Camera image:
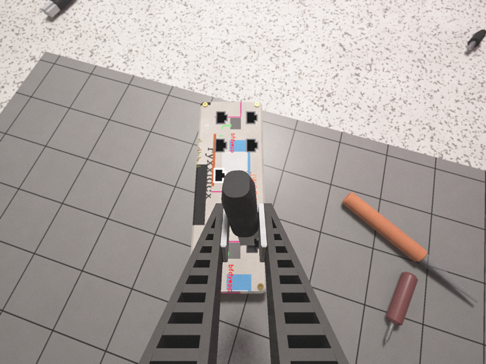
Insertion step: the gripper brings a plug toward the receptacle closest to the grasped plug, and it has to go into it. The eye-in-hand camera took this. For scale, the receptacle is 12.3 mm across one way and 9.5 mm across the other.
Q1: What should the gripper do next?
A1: Tilt the plug's rear end 5° right and 15° down in the image, pivoting on its leading end. Move the plug 5 mm right. Then guide it straight in.
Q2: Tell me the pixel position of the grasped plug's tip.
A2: (247, 234)
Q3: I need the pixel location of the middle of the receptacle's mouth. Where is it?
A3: (252, 243)
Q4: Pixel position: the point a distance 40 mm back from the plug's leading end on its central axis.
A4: (238, 193)
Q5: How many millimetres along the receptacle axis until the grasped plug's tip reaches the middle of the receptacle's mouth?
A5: Can't tell exactly when looking along the axis: about 77 to 98 mm. A side view would settle it.
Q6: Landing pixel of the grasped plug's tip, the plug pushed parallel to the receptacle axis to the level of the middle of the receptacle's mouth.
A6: (246, 243)
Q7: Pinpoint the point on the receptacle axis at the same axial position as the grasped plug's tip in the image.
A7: (257, 235)
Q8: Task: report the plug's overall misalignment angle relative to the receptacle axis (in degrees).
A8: 16°
